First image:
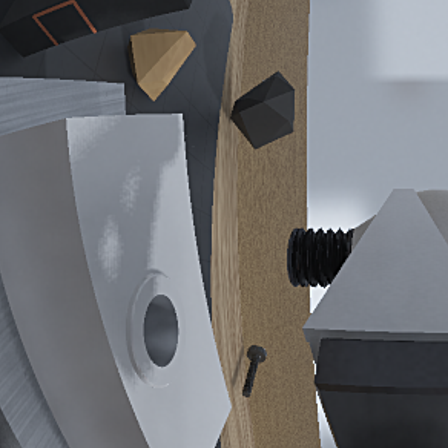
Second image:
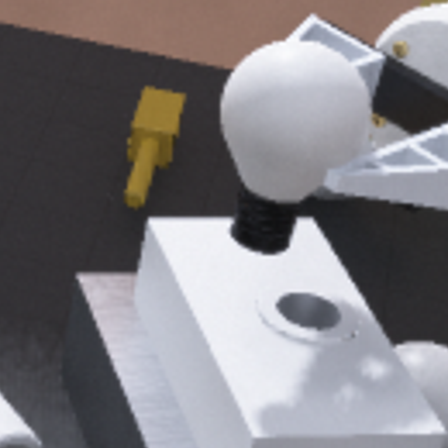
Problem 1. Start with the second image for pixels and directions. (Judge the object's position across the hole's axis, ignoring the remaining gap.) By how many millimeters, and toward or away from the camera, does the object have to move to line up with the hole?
20 mm away from the camera.
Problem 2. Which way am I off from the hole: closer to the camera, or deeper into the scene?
Closer to the camera.
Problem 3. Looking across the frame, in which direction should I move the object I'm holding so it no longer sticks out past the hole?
To the right.
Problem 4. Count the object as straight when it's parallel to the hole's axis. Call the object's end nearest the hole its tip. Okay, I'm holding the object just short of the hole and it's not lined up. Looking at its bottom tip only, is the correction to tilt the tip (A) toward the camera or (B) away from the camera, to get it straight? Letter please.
B
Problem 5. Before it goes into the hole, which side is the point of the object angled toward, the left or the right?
It's angled toward the left.
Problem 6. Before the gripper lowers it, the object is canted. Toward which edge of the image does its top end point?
Right
